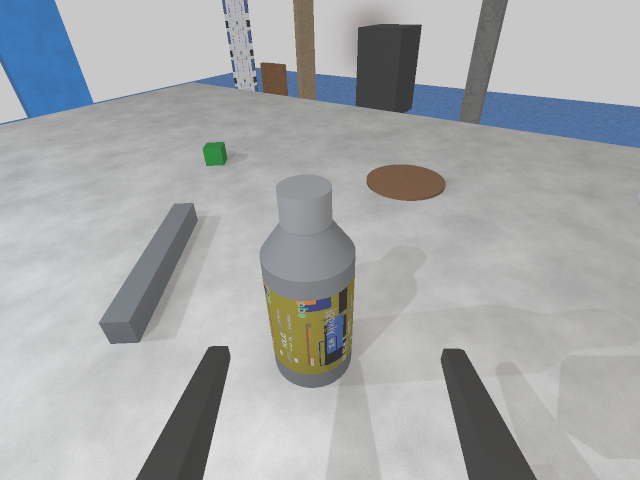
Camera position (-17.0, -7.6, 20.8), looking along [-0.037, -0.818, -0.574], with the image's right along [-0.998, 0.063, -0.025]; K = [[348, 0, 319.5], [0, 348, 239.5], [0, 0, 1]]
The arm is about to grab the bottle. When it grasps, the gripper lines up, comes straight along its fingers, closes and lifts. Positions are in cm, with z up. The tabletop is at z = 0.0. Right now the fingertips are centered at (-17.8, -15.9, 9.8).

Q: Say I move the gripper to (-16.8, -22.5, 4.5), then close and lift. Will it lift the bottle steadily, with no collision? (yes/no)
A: yes
